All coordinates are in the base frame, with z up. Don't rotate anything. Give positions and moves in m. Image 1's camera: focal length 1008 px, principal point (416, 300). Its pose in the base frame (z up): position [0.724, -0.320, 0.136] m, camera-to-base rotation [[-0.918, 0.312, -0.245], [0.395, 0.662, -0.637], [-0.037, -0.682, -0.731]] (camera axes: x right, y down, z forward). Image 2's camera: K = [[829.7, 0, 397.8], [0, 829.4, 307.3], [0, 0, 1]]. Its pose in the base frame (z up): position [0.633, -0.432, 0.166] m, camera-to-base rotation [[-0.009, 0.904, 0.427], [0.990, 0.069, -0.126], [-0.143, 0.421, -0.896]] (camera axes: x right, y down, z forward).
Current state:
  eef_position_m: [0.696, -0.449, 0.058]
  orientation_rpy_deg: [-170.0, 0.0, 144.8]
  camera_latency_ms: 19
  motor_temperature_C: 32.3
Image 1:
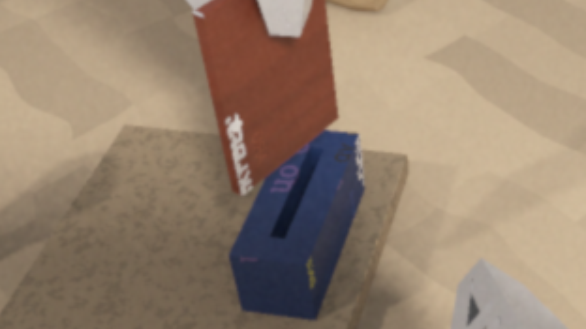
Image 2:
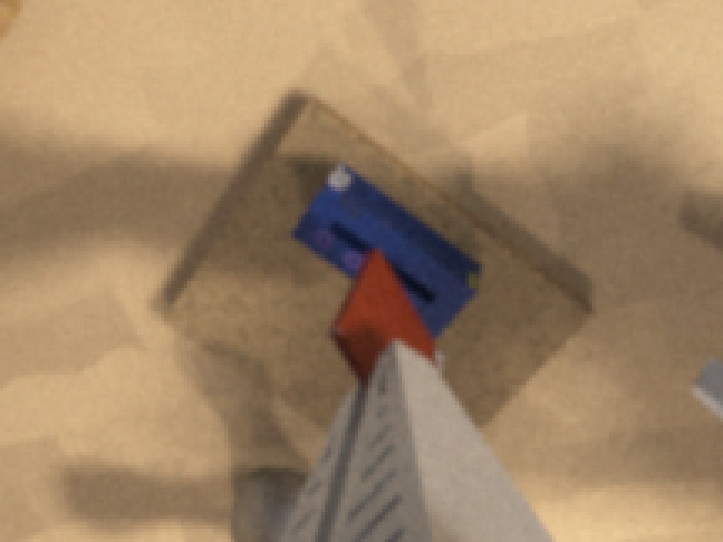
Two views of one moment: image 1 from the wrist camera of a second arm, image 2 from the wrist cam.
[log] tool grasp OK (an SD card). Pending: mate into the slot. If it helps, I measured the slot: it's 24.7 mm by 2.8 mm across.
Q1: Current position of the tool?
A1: [0.696, -0.449, 0.058]

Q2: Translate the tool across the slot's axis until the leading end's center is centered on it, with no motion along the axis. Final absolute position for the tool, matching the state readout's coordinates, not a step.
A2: [0.694, -0.455, 0.058]

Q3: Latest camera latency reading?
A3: 19 ms
